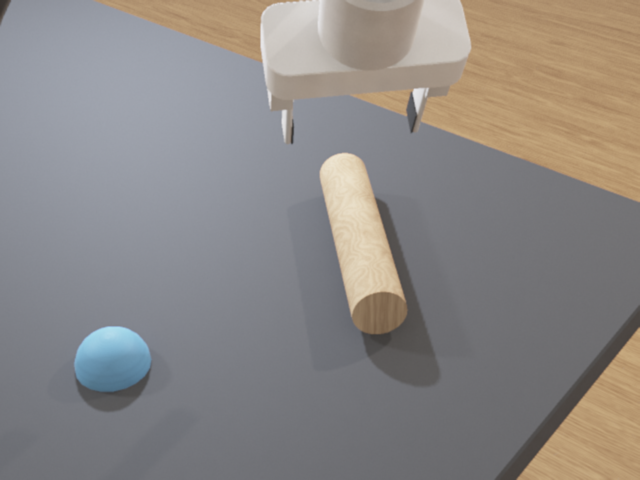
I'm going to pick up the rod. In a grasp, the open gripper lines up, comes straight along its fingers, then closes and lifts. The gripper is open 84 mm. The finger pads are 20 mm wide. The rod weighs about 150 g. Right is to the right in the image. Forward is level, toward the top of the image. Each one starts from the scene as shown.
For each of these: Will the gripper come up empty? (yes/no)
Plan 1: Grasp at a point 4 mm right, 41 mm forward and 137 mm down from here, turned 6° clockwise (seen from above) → no
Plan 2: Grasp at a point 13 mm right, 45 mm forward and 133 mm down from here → no
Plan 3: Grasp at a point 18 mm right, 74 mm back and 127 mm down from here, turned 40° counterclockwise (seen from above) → yes
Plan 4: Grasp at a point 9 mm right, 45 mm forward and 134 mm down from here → no
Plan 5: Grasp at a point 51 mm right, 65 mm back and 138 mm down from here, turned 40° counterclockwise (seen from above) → yes
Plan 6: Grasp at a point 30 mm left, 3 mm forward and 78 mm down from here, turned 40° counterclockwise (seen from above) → yes
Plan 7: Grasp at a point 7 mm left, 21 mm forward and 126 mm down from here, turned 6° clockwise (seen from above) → no
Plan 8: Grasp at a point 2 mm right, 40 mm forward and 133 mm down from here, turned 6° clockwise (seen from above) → no
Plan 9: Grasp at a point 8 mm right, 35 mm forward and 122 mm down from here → no
